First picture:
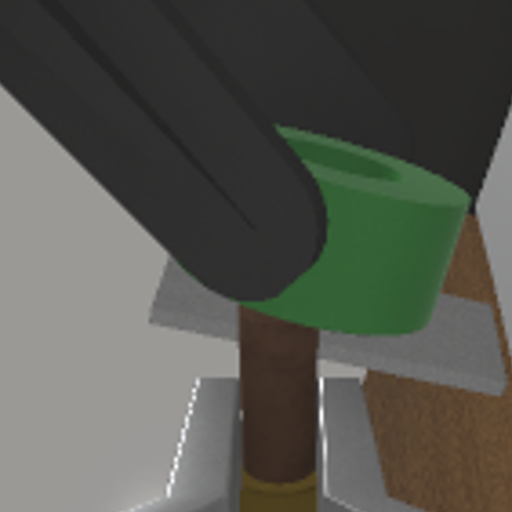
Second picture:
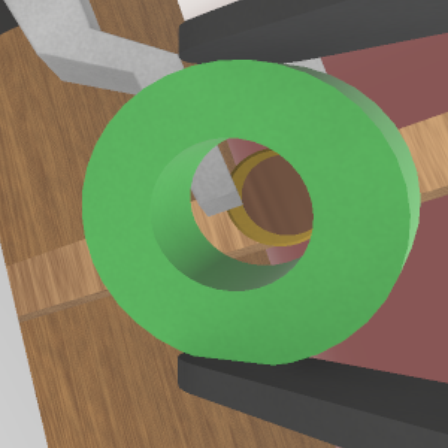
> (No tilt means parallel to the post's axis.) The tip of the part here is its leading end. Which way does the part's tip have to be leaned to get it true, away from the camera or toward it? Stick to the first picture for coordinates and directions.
Away
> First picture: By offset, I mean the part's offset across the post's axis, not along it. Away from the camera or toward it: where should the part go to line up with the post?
Away from it
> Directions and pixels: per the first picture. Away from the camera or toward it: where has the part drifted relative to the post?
Toward it
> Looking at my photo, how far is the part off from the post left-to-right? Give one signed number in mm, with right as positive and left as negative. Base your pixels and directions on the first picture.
+4.0 mm
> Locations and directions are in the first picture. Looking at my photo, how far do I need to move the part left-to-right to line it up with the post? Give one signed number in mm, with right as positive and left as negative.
-4.0 mm
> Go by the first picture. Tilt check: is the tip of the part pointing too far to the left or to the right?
left
